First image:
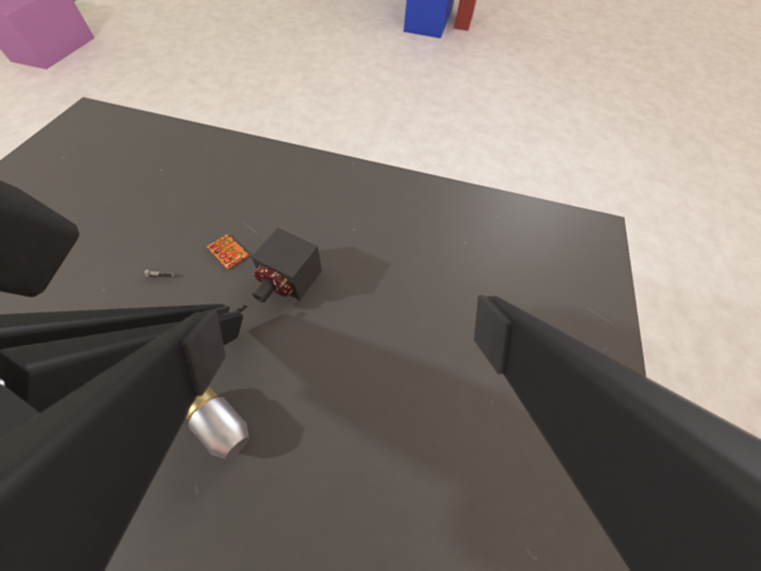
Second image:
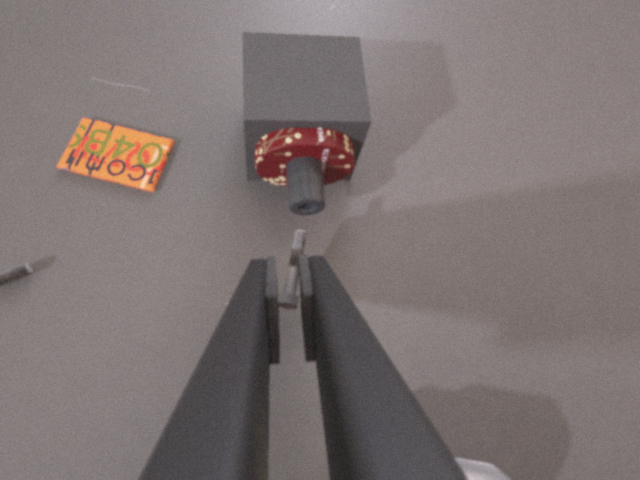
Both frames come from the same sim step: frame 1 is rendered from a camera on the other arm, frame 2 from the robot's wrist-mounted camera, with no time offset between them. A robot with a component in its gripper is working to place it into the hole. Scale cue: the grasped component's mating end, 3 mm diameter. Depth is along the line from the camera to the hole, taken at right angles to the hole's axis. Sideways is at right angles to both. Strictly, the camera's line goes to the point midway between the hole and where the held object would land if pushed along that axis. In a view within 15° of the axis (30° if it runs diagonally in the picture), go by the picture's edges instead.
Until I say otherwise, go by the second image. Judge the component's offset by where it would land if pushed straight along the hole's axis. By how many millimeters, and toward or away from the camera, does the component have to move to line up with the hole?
2.1 mm away from the camera.
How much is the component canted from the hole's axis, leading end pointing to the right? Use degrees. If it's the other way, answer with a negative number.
14
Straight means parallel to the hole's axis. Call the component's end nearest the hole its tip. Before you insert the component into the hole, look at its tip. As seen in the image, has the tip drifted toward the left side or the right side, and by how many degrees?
The right side, 14 degrees
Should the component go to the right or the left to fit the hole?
It should go to the right.
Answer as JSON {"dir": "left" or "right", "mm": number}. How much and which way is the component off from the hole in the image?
{"dir": "left", "mm": 1.8}
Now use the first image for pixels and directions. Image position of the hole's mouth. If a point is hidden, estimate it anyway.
(258, 298)
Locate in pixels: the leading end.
(246, 304)
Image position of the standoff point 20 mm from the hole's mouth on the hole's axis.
(237, 323)
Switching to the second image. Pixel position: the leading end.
(301, 232)
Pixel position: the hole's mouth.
(307, 208)
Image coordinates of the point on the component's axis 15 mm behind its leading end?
(289, 290)
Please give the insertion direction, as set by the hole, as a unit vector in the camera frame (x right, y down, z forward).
[-0.07, -0.92, 0.38]
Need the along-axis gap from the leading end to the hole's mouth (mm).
7.5 mm
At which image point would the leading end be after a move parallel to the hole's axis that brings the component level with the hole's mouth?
(299, 204)
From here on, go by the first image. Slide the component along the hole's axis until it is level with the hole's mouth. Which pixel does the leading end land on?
(254, 295)
